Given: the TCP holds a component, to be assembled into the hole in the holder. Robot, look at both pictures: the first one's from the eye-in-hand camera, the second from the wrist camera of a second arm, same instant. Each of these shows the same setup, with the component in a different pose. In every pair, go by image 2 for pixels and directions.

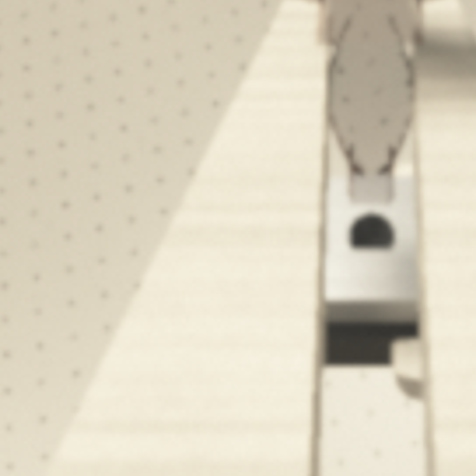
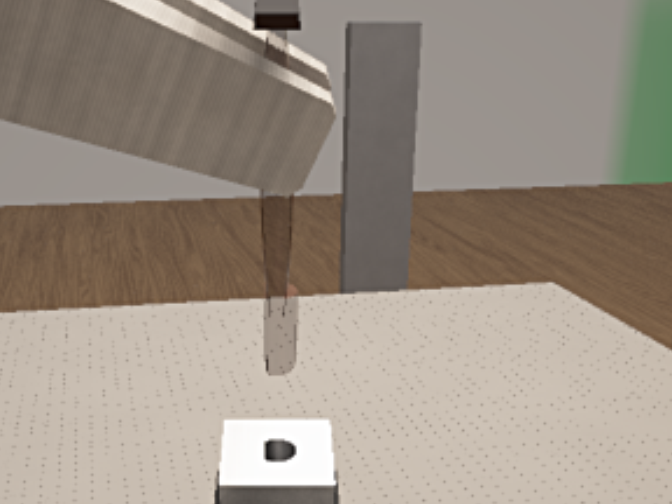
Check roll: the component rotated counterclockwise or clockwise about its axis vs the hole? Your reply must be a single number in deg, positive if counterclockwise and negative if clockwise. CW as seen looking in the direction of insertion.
0
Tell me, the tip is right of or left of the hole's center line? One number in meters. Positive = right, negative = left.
0.0000
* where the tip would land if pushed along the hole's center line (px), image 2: [276, 450]
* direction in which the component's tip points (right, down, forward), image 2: [0.00, 0.84, 0.54]
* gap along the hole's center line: 0.0126 m

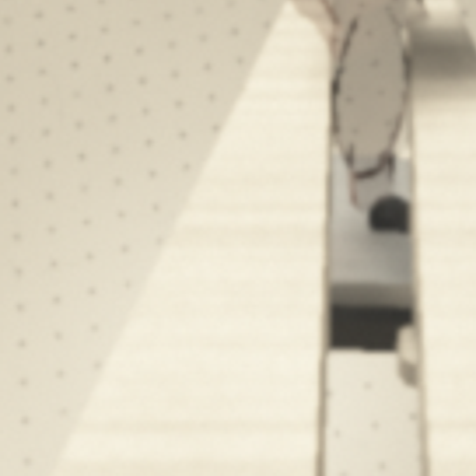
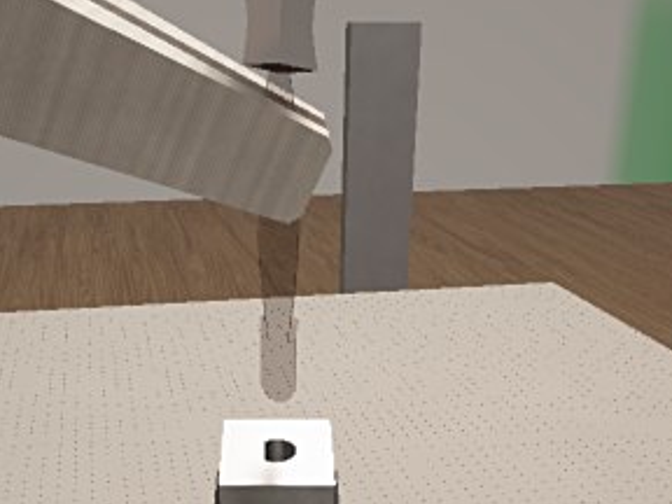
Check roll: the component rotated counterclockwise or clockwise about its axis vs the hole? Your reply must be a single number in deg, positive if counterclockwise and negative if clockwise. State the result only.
29
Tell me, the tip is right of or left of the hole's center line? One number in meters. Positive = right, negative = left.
0.0000
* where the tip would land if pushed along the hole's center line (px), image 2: [277, 437]
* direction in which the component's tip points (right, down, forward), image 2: [0.00, 0.90, 0.44]
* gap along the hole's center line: 0.0065 m
